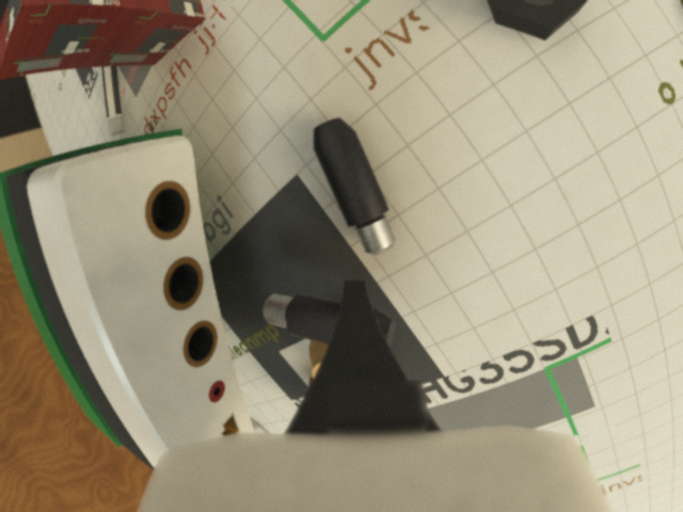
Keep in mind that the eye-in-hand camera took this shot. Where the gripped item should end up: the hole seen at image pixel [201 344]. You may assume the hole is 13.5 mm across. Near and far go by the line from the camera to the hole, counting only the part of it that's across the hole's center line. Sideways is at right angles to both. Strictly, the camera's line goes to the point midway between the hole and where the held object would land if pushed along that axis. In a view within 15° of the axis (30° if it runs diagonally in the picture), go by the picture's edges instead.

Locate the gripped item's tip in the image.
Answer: (269, 307)
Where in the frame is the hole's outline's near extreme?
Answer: (188, 341)
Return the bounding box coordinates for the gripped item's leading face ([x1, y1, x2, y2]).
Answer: [263, 297, 275, 318]
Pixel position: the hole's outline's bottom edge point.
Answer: (196, 361)
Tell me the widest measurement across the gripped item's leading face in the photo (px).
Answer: 21
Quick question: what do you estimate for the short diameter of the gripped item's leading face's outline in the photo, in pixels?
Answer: 12
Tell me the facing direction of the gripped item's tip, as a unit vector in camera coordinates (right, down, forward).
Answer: [-0.92, -0.13, 0.36]
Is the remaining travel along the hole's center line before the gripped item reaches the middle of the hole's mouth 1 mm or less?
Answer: no
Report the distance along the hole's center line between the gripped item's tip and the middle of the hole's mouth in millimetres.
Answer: 6.7 mm
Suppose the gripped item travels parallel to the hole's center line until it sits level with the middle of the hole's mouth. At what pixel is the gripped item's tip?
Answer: (256, 304)
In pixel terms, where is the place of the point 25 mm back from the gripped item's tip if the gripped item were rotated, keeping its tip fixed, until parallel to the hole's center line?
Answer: (321, 321)
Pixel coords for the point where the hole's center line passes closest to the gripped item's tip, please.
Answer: (214, 349)
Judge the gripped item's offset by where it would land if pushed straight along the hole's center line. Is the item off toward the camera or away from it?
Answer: away
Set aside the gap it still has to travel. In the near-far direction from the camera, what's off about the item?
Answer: It's too far from the camera.
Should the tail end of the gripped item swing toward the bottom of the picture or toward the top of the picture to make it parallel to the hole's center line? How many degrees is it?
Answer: 1° down
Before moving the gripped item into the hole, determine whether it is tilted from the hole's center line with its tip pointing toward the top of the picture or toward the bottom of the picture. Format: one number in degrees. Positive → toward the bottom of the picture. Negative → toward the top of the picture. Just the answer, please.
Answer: 1
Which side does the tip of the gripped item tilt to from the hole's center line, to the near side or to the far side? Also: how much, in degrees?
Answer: 1° to the far side
